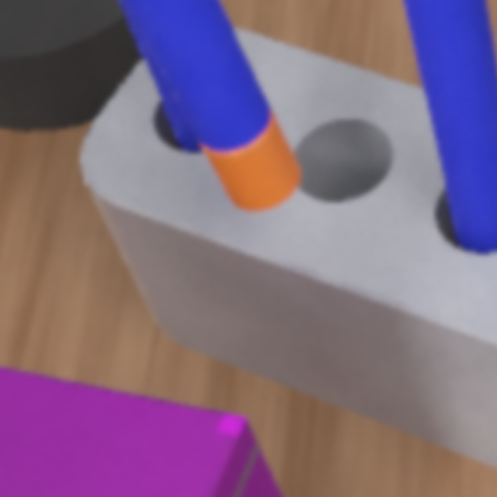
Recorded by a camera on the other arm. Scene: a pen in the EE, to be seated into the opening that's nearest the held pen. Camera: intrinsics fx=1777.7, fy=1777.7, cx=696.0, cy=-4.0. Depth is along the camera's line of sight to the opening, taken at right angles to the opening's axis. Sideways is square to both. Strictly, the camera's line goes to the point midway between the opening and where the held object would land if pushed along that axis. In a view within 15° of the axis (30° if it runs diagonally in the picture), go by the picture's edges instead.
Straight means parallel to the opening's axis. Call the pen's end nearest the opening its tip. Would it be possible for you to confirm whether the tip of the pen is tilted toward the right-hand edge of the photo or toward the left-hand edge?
It is tilted toward the right-hand edge.
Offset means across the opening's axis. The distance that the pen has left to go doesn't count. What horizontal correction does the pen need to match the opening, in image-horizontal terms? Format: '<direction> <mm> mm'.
right 11.7 mm
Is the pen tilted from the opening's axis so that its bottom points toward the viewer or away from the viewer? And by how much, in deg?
6° toward
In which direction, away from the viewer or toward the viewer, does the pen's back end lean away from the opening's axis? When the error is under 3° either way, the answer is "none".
away
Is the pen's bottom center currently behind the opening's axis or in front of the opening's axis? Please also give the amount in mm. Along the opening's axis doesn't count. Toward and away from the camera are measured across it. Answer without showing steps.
12.0 mm in front
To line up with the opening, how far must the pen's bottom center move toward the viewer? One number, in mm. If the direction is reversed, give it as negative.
-12.0
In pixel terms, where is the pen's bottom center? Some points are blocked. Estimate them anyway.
(266, 185)
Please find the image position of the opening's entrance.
(342, 159)
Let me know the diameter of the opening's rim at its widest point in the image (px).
105
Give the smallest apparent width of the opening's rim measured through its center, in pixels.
82
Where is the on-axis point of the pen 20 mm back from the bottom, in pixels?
(221, 97)
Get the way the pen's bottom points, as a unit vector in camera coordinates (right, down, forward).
[0.13, 0.68, 0.72]
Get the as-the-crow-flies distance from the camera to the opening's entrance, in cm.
28.6 cm
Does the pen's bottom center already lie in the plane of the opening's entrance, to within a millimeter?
no
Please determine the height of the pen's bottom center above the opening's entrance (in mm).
15.8
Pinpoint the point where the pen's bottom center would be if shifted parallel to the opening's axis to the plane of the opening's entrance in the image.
(287, 244)
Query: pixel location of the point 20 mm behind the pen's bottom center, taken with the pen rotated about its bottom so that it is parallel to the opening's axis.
(236, 103)
